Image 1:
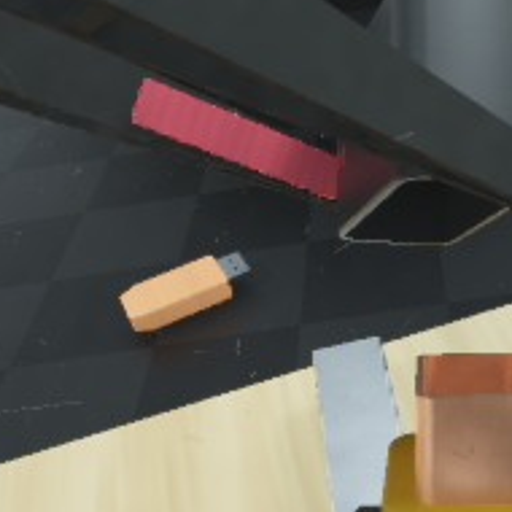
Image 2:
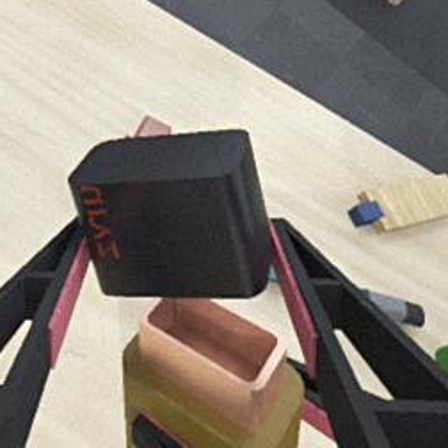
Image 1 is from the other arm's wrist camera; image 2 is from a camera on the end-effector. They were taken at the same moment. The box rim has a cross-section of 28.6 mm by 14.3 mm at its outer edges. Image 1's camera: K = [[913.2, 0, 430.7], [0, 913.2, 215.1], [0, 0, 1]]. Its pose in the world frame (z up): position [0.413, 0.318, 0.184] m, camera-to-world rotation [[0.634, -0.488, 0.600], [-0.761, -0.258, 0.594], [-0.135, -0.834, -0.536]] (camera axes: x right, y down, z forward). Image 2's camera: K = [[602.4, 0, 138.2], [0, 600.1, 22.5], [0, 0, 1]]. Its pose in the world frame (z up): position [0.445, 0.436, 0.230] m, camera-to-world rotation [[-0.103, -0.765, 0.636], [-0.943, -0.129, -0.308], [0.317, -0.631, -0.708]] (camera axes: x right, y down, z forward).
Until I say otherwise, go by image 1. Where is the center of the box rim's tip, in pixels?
(474, 372)
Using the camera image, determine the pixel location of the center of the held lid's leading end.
(429, 216)
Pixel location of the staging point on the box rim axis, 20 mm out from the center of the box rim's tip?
(471, 209)
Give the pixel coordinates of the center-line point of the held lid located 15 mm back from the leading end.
(427, 104)
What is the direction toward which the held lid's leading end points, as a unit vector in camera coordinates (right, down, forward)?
[0.02, 0.97, -0.26]
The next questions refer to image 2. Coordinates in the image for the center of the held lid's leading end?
(187, 266)
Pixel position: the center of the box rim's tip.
(211, 329)
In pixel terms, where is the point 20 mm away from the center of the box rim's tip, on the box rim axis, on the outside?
(212, 253)
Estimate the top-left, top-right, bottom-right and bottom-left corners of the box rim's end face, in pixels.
(172, 276), (291, 339), (258, 394), (134, 318)
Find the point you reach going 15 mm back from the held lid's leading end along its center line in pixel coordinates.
(168, 196)
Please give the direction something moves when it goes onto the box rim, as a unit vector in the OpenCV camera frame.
[0.03, 0.92, 0.38]
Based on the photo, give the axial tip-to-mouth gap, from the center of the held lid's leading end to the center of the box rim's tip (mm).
19.3
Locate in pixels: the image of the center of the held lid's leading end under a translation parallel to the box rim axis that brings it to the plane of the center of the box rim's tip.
(187, 340)
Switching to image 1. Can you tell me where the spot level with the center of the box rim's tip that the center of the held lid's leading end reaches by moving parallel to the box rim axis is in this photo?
(432, 369)
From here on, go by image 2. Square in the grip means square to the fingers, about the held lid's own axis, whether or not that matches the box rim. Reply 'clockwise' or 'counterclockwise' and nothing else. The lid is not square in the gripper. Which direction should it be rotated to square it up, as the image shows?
counterclockwise
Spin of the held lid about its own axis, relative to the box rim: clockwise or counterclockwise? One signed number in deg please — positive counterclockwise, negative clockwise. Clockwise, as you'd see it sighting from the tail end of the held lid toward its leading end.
19
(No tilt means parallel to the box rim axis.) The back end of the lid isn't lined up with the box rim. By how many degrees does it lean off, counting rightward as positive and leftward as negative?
-13°
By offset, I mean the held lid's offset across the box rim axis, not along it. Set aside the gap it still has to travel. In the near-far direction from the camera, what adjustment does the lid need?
Move it farther from the camera.
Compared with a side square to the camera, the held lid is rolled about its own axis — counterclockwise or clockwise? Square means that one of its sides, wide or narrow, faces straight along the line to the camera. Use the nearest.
Clockwise
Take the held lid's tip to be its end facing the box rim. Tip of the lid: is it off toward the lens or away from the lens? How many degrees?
Toward the lens, 8°
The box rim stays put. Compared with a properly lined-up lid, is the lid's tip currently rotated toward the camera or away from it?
The tip is rotated 8° toward the camera.
